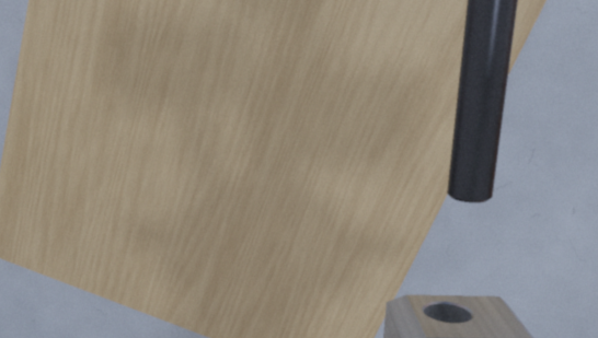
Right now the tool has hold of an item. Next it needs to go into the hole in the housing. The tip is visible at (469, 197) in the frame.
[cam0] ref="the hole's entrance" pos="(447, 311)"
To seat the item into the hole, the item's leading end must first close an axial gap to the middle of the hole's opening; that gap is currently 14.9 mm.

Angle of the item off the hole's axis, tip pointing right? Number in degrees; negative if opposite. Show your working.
Tip at (469, 197)
20 mm back along its center line: (486, 51)
If it were straight, that would be at (487, 51)
The difference has a component of 1.2 px left
At about 7.92 px/mm, that's 1.2 / 7.92 = 0.2 mm
Its rear end leans asin(0.2 / 20) = 1° that way, so its tip points right
Final answer: 1
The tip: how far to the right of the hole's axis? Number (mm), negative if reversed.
0.9
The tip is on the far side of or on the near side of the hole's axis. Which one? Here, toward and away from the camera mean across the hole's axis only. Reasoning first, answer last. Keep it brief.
Tip at (469, 197), hole at (447, 311)
Gap along the axis ≈ 14.9 mm
Pushed straight in, it lands at (457, 294)
Its miss has a component of 18.8 px to the far side
Scale that way ≈ 2.79 px/mm
Offset = 18.8 / 2.79 = 6.7 mm
Final answer: Far side
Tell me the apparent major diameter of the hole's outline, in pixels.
48
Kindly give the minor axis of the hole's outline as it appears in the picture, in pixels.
19
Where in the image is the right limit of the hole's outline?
(472, 315)
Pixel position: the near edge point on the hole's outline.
(446, 321)
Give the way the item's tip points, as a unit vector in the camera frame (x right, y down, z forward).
[-0.01, 0.94, 0.34]
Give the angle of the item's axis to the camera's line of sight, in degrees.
75
